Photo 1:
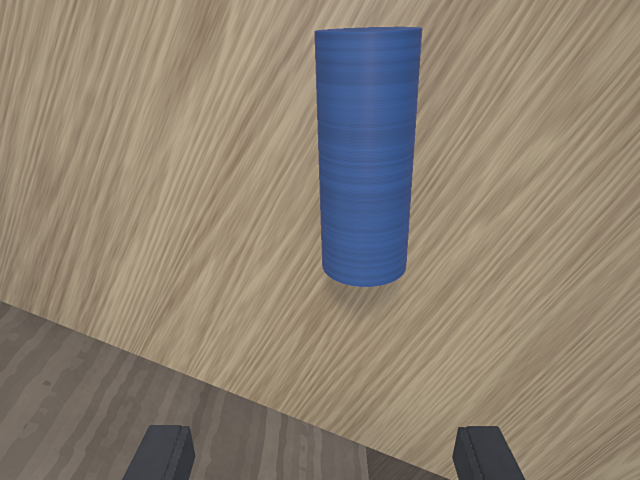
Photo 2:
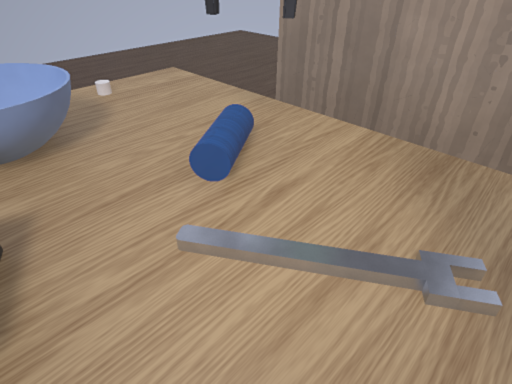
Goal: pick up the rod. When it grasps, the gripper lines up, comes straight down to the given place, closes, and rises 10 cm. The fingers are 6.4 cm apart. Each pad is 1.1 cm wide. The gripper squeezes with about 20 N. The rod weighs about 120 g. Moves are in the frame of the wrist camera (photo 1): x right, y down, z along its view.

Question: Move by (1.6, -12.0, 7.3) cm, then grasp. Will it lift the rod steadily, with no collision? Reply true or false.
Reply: true
